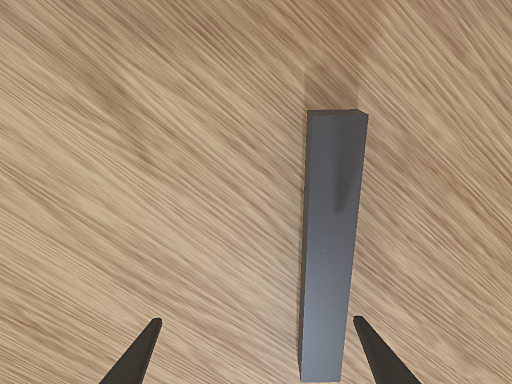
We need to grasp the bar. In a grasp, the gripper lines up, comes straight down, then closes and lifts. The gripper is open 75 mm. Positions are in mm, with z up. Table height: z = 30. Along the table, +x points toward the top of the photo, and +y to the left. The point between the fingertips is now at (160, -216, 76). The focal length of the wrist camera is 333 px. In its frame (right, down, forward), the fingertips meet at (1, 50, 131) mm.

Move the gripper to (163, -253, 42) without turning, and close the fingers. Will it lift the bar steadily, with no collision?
Yes
